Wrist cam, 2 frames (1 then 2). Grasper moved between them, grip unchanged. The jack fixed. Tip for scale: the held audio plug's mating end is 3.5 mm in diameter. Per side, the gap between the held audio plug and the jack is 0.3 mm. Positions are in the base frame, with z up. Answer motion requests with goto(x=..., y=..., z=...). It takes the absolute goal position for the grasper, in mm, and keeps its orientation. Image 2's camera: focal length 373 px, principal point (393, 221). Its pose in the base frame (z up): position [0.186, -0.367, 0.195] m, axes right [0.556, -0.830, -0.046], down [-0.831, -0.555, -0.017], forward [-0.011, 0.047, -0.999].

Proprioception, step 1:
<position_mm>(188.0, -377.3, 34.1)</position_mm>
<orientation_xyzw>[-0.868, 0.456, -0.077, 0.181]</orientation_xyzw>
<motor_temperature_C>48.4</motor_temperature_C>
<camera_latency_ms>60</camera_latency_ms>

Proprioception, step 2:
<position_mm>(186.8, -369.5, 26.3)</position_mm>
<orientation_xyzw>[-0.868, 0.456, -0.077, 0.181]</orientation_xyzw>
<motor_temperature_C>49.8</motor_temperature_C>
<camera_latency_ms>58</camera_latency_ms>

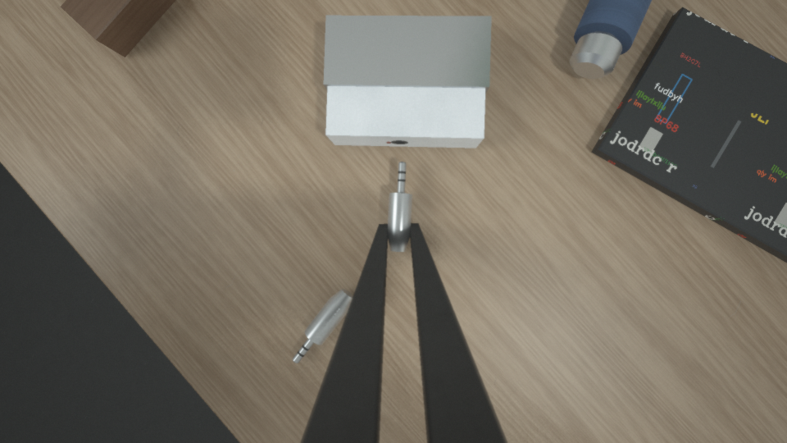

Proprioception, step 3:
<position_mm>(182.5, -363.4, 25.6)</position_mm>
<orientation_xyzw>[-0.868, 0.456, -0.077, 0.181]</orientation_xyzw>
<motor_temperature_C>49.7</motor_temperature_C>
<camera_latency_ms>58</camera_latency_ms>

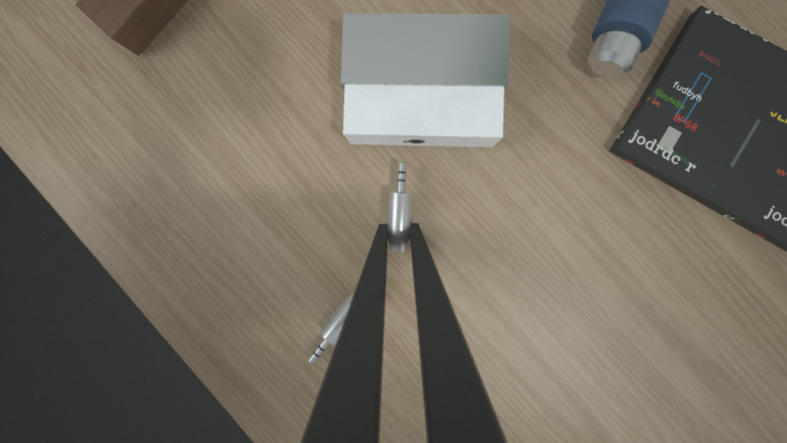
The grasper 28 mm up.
goto(x=182.5, y=-363.4, z=53.6)
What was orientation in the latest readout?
[-0.868, 0.456, -0.077, 0.181]
